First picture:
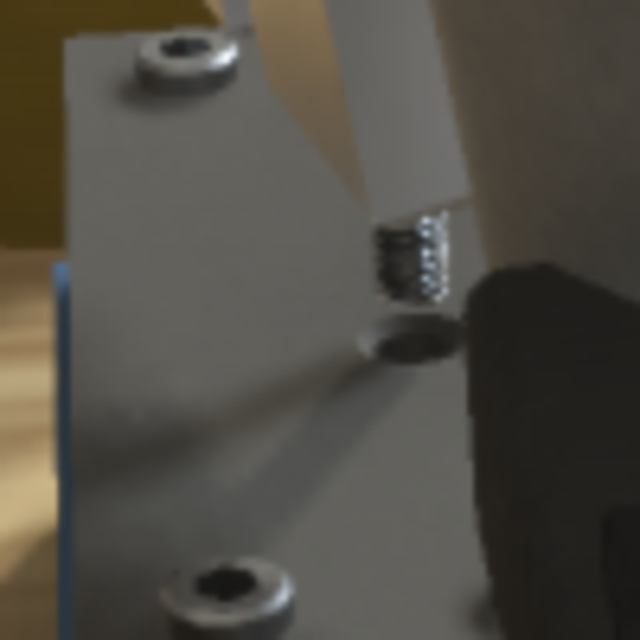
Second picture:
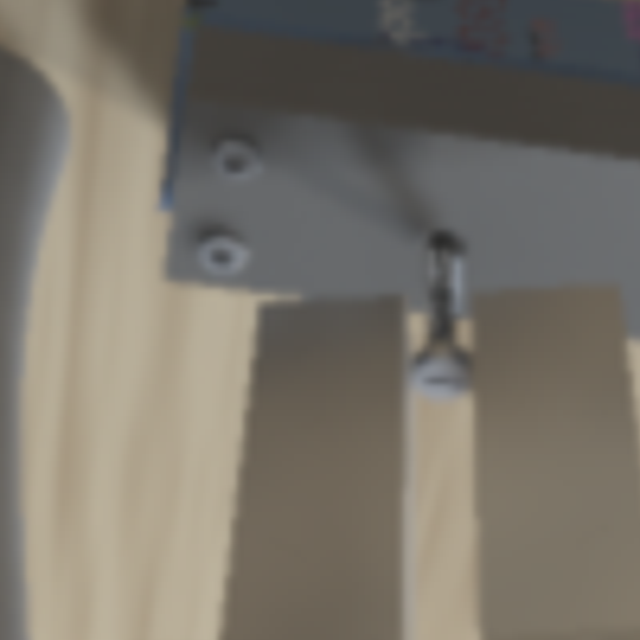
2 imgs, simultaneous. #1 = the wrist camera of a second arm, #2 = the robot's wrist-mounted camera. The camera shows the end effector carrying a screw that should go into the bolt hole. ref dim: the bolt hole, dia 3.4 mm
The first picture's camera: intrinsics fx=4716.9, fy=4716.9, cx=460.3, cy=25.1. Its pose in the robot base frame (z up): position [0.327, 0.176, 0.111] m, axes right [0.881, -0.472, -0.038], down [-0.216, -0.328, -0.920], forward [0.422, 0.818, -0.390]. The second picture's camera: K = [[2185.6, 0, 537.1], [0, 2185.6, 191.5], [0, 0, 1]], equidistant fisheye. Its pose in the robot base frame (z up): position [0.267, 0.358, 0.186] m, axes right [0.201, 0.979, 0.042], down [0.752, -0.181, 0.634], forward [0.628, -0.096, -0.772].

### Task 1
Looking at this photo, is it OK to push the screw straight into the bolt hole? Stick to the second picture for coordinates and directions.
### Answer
Yes. It's lined up and straight, so slide it straight in.
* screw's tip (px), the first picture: (412, 292)
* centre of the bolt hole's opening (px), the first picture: (413, 338)
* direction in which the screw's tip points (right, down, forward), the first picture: [0.04, 0.92, 0.39]
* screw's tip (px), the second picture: (441, 262)
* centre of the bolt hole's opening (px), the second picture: (442, 247)
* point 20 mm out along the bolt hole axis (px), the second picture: (444, 392)
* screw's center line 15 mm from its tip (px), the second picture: (443, 370)
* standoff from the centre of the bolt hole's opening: 2.1 mm
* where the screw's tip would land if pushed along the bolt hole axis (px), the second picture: (441, 248)
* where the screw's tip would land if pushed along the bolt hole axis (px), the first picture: (414, 338)
